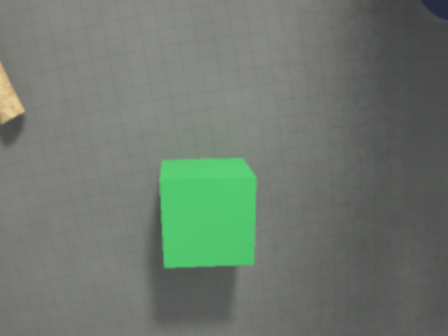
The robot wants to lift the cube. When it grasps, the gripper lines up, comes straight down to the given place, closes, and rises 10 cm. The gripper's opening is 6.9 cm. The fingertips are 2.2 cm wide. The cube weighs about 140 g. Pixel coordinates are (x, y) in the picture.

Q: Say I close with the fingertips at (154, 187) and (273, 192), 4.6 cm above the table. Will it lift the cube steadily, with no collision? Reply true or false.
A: true
